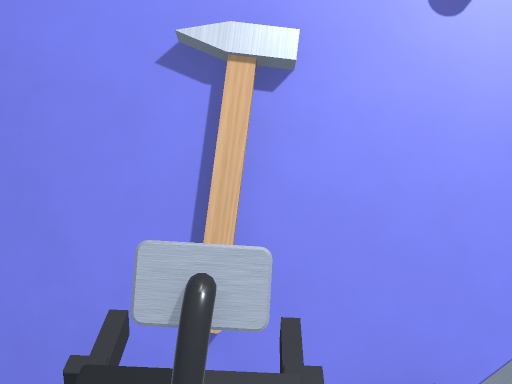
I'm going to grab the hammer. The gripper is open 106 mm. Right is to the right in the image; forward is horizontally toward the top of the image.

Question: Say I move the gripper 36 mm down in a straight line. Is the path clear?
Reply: Yes.
